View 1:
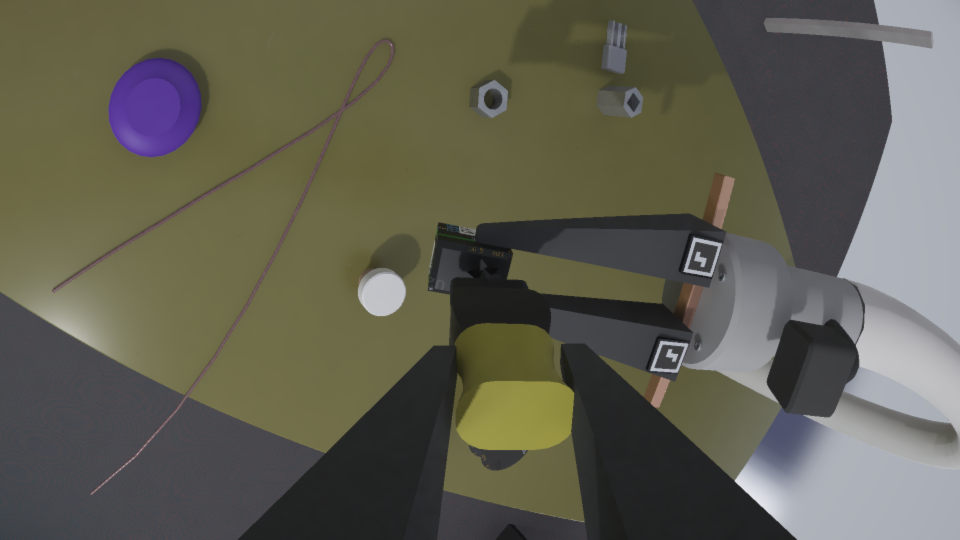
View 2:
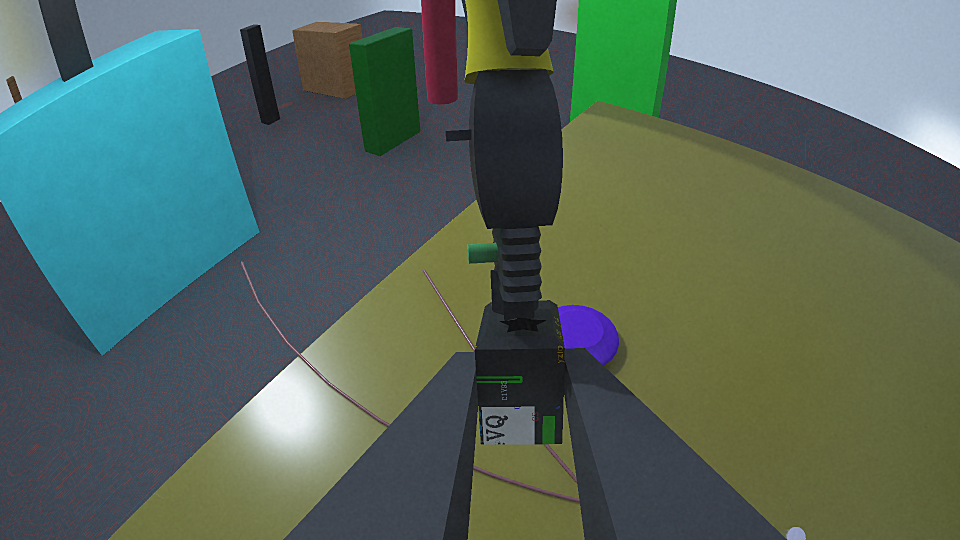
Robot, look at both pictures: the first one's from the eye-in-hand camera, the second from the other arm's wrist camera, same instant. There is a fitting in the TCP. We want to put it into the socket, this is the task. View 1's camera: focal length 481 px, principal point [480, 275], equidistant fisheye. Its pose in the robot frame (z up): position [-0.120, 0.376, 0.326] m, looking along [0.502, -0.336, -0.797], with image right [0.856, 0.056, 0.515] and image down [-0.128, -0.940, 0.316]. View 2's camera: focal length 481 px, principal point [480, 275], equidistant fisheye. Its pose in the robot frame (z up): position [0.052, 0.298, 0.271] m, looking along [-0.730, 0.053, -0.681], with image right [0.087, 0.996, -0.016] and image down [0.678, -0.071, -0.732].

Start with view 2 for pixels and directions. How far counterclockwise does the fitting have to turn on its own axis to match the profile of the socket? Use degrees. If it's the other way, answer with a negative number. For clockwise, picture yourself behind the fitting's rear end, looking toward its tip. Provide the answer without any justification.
-9

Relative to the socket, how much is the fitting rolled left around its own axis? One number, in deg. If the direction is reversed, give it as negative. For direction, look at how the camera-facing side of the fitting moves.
-9

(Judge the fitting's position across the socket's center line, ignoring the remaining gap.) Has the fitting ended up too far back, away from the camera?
No

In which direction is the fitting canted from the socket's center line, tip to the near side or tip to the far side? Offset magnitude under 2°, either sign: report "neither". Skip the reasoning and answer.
neither
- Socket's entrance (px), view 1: [483, 274]
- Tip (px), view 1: [486, 282]
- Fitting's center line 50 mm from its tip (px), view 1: [501, 344]
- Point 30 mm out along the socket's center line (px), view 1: [490, 306]
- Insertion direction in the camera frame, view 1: [-0.08, -0.34, 0.94]
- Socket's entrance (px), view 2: [522, 323]
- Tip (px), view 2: [516, 313]
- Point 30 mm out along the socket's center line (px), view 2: [519, 204]
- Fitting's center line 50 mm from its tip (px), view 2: [508, 104]
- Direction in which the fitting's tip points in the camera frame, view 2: [0.05, 0.96, 0.27]
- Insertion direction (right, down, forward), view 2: [0.05, 0.96, 0.28]
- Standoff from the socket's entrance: 3.5 mm
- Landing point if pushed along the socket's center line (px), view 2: [516, 326]
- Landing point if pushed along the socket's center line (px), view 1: [486, 279]
